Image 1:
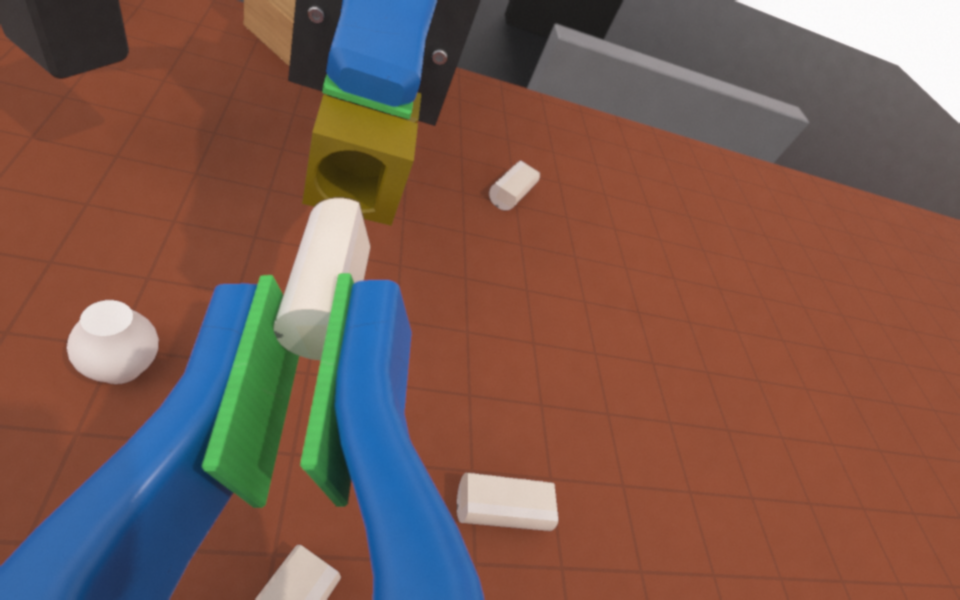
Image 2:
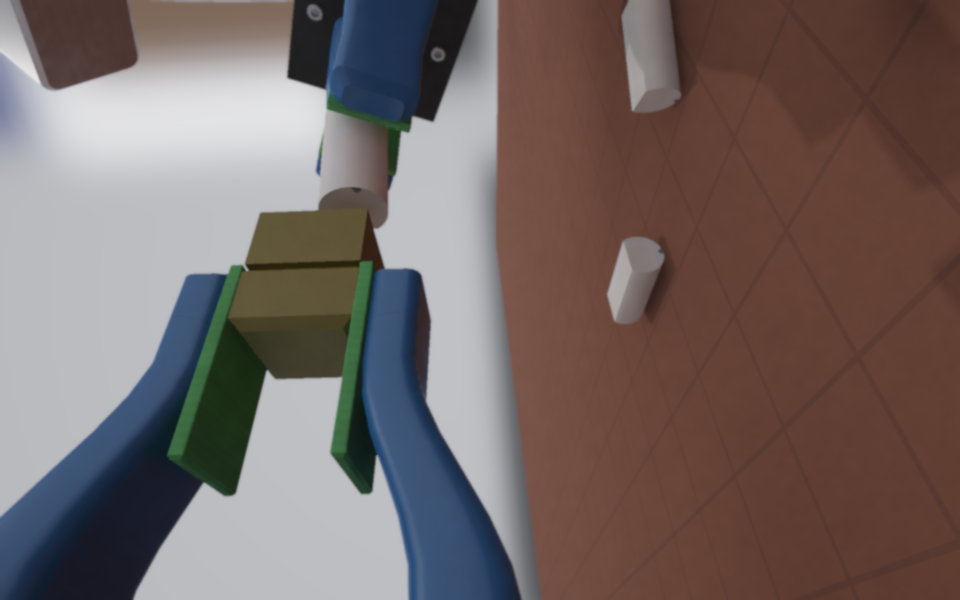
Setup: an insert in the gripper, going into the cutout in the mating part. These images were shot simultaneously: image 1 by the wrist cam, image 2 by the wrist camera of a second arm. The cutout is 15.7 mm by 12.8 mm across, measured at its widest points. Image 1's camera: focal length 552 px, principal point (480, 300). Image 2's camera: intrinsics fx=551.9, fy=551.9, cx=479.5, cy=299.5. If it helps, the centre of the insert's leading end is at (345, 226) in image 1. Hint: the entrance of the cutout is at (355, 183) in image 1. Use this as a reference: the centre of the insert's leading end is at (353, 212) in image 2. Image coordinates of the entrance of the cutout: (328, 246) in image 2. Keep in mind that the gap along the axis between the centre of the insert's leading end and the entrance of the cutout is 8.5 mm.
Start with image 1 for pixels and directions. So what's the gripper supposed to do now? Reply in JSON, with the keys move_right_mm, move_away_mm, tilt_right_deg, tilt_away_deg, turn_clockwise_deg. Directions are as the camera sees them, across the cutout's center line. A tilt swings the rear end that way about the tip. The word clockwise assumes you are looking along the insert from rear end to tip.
{"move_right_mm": 0.3, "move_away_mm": -3.9, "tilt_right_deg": 2, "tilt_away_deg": 5, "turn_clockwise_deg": 23}

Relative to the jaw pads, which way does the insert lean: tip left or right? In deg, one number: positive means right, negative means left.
0
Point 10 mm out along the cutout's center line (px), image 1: (348, 218)
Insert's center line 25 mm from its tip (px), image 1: (320, 323)
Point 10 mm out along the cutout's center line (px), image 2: (335, 208)
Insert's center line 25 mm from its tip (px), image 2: (356, 129)
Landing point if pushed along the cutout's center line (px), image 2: (348, 244)
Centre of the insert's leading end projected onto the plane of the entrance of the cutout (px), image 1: (351, 196)

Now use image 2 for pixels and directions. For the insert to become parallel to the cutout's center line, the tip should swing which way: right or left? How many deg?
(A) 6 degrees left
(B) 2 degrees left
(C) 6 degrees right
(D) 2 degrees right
A

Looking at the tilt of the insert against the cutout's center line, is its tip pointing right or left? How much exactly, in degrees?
Right, 6 degrees
